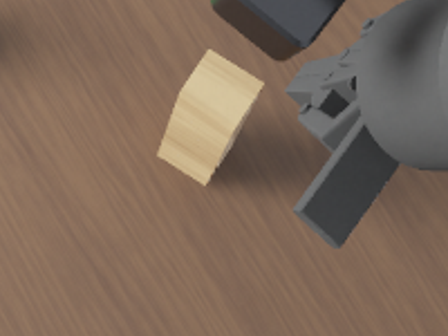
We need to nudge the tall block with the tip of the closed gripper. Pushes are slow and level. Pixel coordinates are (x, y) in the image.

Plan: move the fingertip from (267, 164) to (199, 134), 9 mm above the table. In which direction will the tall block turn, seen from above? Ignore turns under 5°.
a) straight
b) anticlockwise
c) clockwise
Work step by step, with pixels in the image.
In the image, it goes mostly left.
The center of mass is at (207, 121). Projected to the push's height, it's at (196, 146).
The push's line passes above the center of mass.
Pushing left, above the center of mass, turns it counterclockwise.
Answer: b
